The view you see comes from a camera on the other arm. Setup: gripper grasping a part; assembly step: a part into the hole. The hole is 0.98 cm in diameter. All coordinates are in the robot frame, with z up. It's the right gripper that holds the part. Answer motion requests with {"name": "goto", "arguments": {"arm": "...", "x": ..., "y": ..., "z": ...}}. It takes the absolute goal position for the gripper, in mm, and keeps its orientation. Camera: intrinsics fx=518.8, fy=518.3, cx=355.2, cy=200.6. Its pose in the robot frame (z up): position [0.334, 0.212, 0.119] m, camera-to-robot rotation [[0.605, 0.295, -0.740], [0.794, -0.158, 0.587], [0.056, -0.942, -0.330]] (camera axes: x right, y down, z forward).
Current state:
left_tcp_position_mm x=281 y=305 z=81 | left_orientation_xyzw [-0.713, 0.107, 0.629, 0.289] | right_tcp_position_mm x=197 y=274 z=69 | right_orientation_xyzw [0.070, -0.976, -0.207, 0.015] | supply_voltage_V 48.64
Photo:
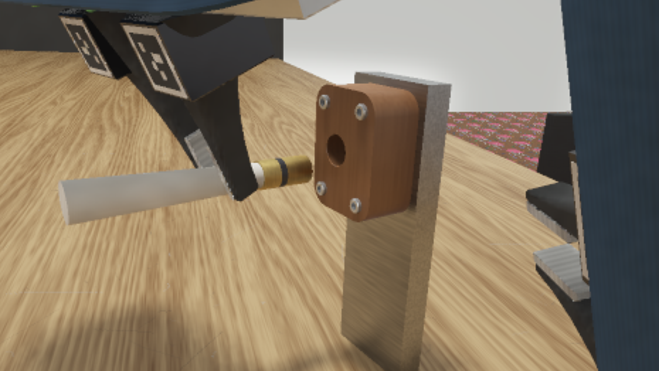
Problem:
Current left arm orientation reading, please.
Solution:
[-0.713, 0.107, 0.629, 0.289]
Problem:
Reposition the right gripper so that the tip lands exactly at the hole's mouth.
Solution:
{"name": "goto", "arguments": {"arm": "right", "x": 208, "y": 278, "z": 77}}
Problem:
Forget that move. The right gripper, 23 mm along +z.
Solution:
{"name": "goto", "arguments": {"arm": "right", "x": 197, "y": 274, "z": 92}}
